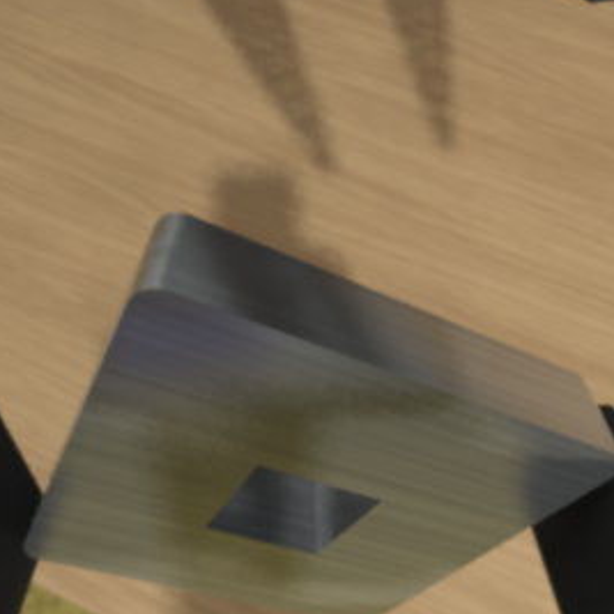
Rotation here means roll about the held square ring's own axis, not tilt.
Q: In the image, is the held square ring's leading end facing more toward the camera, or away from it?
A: Away
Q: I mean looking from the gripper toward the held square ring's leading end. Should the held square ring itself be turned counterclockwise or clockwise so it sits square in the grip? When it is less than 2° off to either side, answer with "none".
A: Counterclockwise
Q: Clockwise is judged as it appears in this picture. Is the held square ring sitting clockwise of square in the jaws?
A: Yes
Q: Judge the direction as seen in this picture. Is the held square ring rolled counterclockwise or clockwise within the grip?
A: Clockwise
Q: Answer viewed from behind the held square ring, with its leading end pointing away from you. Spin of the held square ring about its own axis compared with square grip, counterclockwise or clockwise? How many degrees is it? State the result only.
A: Clockwise, 27°
